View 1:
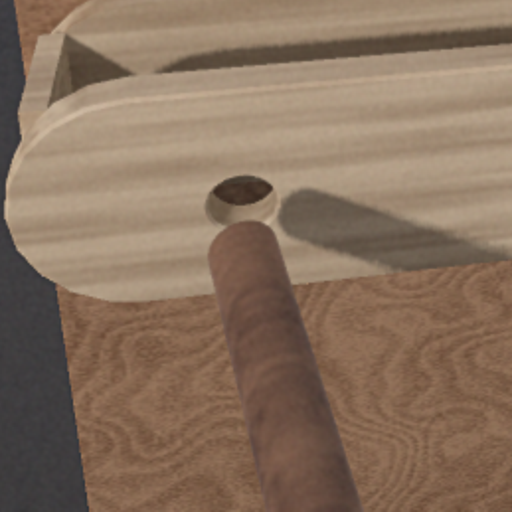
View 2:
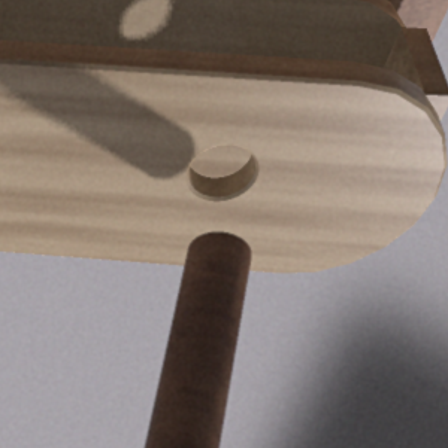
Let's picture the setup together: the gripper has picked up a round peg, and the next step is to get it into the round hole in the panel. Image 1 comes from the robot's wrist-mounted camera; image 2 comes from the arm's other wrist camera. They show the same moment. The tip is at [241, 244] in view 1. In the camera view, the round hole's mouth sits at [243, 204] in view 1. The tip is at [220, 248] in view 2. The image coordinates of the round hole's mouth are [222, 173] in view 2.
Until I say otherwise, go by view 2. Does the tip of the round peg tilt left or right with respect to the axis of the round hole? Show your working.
Tip at [220, 248]
20 mm back along its center line: [193, 384]
If it were straight, that would be at [234, 380]
The difference has a component of 40.9 px left
At about 10.01 px/mm, that's 40.9 / 10.01 = 4.1 mm
Its back end leans asin(4.1 / 20) = 12° that way, so its tip points right
So: right

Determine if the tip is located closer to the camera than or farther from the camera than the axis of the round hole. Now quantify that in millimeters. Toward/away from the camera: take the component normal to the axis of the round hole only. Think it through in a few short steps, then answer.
View 2: tip at [220, 248], round hole at [222, 173]
View 1: tip at [241, 244], round hole at [243, 204]
Let g be the gap along the axis, d the offset away from view 2's camera, and s the offset to the right in view 2
s ≈ -1.1 mm
In view 2 it looks 8.4 mm out along the axis: 0.63 g + 0.78 d + 0.01 s = 8.4
In view 1 it looks 3.9 mm out along the axis: 0.67 g - 0.69 d + 0.27 s = 3.9
Solving: g = 9.5 mm, d = 3.1 mm
So: farther, 3.1 mm
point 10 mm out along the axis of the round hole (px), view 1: [242, 273]
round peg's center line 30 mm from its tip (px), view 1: [306, 480]
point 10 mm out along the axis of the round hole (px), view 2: [228, 229]
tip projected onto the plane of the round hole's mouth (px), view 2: [214, 195]
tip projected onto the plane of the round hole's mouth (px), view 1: [241, 181]

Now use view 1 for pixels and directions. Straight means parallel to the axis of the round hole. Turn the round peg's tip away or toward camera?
toward

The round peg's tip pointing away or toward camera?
away
